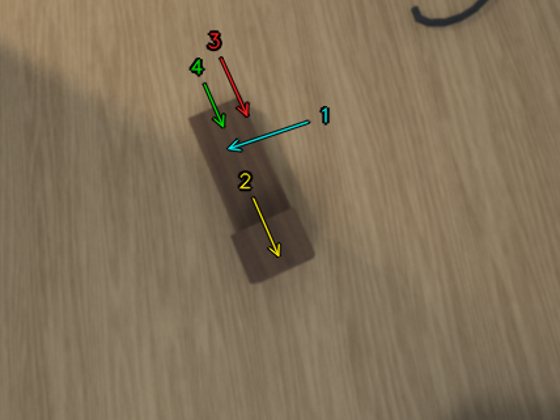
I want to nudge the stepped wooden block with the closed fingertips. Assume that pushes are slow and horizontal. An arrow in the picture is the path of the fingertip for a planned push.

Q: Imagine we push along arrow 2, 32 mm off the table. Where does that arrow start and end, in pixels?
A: From (253, 198) to (278, 255)

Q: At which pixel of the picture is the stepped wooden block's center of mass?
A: (258, 207)

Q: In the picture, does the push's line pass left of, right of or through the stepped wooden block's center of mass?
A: Through it

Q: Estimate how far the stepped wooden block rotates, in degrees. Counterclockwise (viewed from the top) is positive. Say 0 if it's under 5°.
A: 0
